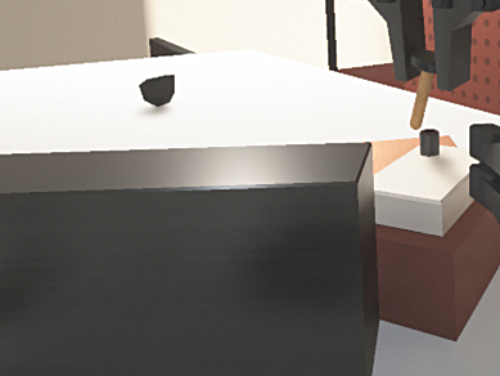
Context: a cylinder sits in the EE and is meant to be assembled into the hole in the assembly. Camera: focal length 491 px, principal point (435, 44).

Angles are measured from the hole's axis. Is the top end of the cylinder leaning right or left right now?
Right
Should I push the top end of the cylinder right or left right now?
Left
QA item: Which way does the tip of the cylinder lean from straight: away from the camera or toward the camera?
The tip leans 12° away from the camera.
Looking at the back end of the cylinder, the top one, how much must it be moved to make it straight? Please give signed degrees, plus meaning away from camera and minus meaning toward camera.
+12°
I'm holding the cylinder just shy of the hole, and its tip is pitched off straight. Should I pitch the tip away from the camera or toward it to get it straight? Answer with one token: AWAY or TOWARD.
TOWARD
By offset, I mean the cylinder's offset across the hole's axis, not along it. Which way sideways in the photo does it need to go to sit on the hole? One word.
right
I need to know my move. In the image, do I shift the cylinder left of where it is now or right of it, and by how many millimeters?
Right of it, 5.4 mm
